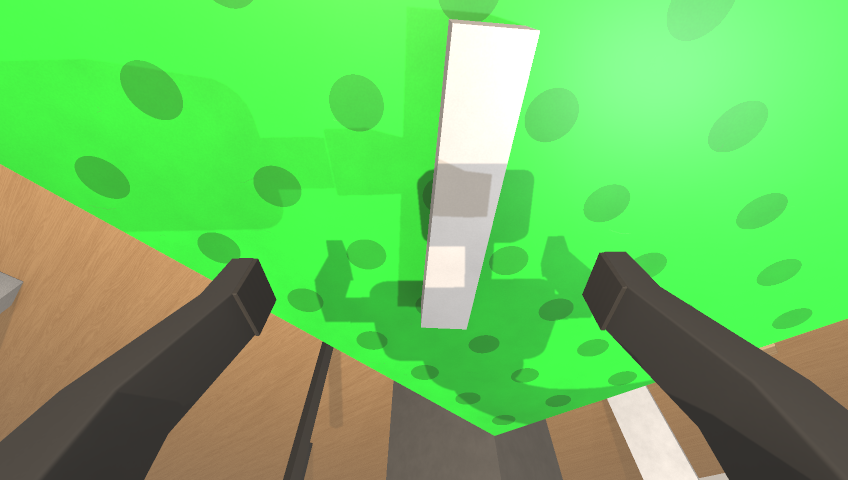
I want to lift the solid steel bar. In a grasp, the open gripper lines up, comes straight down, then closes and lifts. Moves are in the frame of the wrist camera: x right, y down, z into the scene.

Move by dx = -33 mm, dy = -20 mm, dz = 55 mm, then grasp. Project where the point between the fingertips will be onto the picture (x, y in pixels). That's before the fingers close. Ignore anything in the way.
[362, 224]

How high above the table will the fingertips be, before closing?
10 mm

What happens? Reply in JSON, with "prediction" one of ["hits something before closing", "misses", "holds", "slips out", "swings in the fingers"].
{"prediction": "hits something before closing"}

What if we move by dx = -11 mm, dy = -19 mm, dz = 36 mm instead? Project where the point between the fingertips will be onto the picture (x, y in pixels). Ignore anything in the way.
[401, 226]

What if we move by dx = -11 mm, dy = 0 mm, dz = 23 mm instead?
[400, 270]

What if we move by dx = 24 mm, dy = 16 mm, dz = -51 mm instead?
[566, 401]

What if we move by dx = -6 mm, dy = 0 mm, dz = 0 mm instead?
[410, 277]

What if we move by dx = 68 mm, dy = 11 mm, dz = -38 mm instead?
[740, 344]

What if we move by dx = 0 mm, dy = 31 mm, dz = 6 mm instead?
[427, 359]

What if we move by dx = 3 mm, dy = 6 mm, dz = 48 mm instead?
[432, 277]

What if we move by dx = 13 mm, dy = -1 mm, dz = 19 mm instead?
[459, 269]
